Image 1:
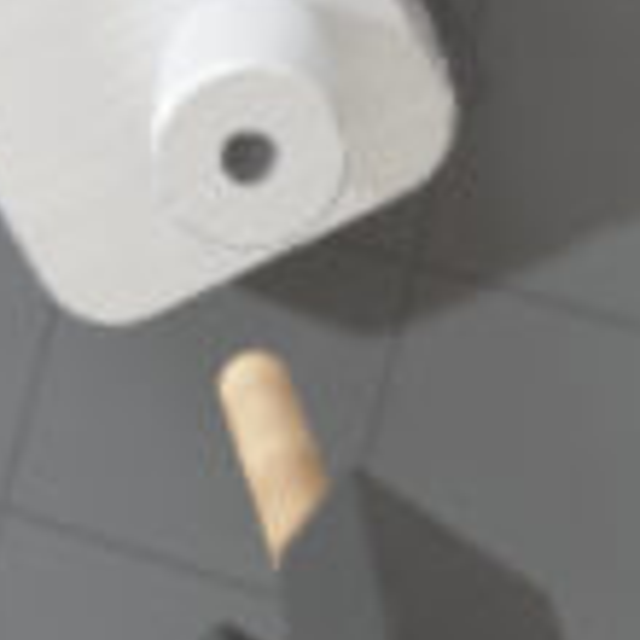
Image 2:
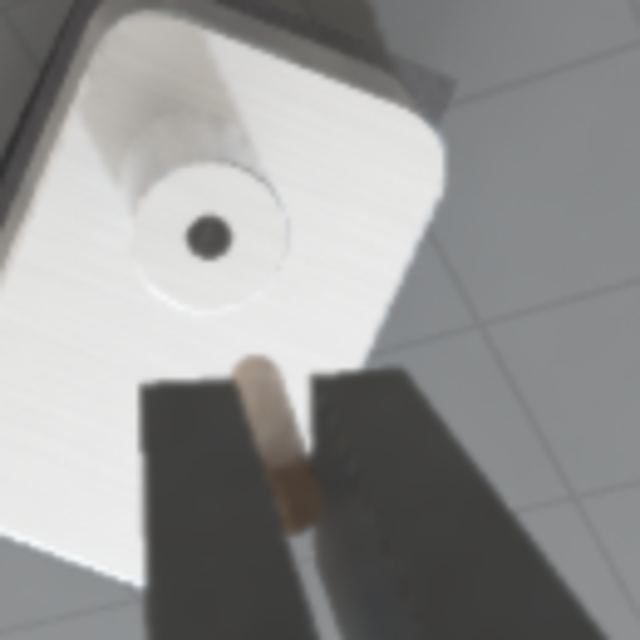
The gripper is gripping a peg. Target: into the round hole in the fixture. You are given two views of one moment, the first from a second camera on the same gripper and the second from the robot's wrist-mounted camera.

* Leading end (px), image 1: (254, 383)
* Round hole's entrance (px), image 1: (249, 158)
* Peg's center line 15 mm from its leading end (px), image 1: (295, 500)
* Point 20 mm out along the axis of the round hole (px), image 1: (248, 243)
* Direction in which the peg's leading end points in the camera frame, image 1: [-0.18, -0.25, 0.95]
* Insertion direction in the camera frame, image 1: [0.00, -0.20, 0.98]
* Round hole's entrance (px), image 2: (209, 237)
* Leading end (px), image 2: (256, 381)
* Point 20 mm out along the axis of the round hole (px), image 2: (227, 296)
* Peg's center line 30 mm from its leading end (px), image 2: (277, 464)
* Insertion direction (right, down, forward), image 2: [0.01, -0.17, 0.99]
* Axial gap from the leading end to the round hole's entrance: 44.8 mm
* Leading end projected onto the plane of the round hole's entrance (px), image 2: (208, 232)
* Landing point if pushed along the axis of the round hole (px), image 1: (255, 161)
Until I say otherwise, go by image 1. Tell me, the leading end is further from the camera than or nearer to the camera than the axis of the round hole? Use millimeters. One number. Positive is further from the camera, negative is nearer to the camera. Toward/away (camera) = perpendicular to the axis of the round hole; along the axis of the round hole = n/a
0.4
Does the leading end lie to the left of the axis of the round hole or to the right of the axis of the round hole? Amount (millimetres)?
Right, 0.6 mm
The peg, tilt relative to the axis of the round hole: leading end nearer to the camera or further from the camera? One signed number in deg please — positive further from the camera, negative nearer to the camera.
-4
